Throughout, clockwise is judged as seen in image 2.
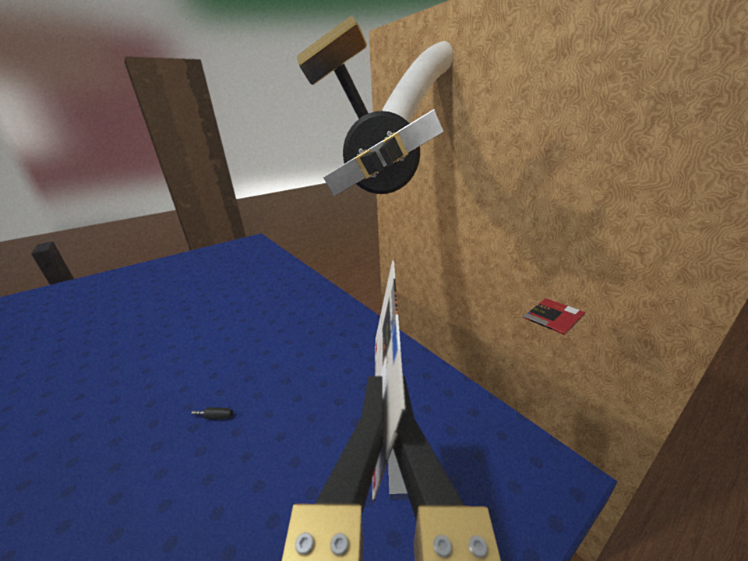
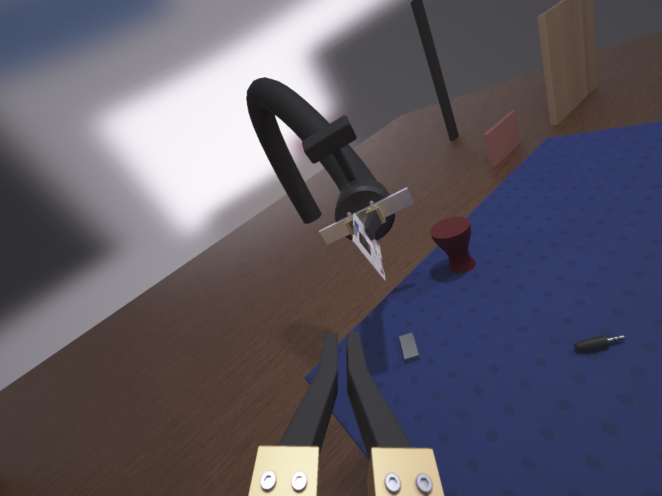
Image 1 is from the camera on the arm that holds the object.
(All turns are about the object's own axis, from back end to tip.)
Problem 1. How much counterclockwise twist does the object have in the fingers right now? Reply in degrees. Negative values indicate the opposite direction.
+9.5
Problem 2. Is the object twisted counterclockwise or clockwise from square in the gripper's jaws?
Counterclockwise
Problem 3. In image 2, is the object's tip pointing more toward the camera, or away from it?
Toward
